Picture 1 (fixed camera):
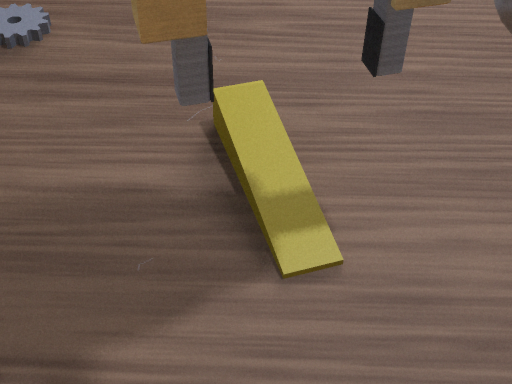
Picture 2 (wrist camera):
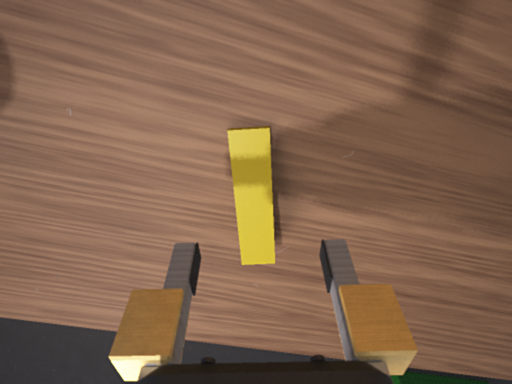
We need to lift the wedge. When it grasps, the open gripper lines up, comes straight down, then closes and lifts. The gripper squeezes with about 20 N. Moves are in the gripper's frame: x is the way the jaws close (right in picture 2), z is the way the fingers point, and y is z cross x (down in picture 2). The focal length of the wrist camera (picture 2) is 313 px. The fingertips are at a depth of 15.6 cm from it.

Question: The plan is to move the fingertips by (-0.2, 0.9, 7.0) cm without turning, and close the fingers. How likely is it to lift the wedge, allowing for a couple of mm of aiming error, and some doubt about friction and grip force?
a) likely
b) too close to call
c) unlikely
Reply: b
